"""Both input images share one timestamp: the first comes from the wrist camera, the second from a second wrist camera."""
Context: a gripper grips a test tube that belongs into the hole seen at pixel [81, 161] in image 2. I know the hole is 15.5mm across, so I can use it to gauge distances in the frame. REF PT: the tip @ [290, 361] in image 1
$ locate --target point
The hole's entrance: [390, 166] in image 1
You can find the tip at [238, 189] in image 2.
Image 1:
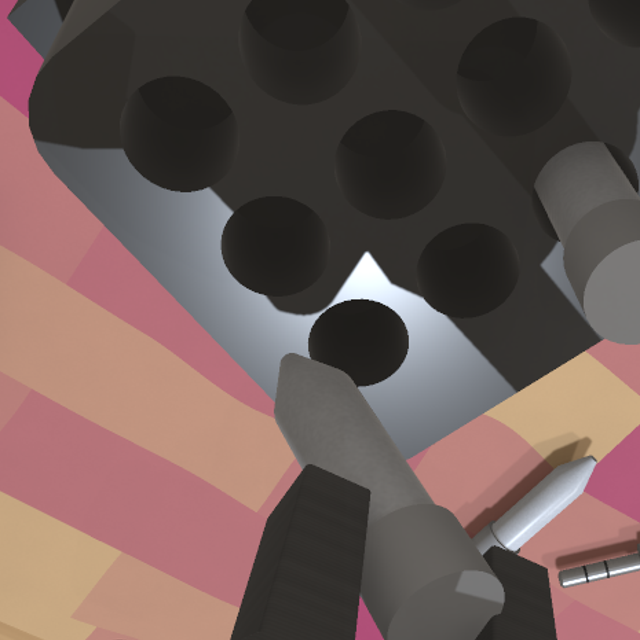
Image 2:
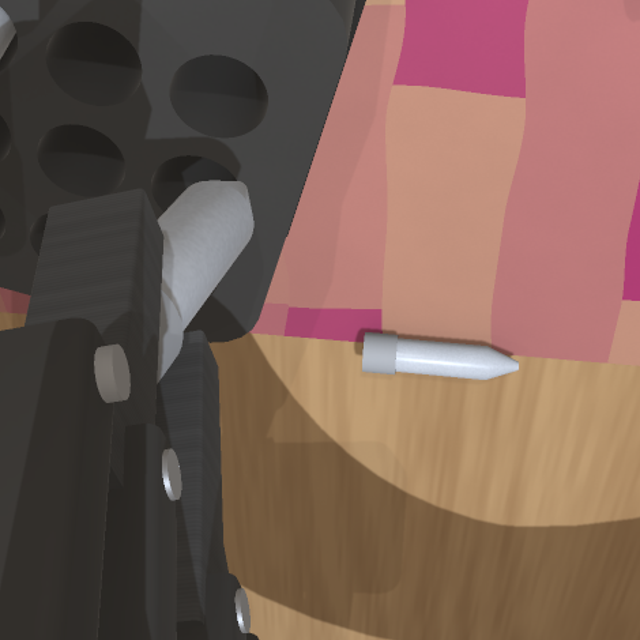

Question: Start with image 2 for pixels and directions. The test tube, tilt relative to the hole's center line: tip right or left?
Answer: Right

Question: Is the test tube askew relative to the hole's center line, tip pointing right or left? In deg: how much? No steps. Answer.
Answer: Right, 14°

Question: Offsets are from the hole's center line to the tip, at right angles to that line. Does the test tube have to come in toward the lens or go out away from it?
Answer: out

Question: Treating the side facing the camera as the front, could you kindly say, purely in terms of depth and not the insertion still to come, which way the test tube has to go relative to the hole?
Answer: Toward the back

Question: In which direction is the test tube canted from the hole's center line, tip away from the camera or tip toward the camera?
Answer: Away

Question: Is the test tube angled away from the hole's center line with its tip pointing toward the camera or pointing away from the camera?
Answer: Away
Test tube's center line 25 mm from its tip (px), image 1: [353, 466]
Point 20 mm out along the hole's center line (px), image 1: [405, 228]
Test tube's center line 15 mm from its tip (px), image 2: [204, 231]
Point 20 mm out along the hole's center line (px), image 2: [46, 241]
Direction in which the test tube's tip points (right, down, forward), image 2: [0.39, -0.44, 0.81]
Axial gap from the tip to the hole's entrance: 9.7 mm
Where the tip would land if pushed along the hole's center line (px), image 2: [248, 151]
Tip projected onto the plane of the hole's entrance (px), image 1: [288, 328]
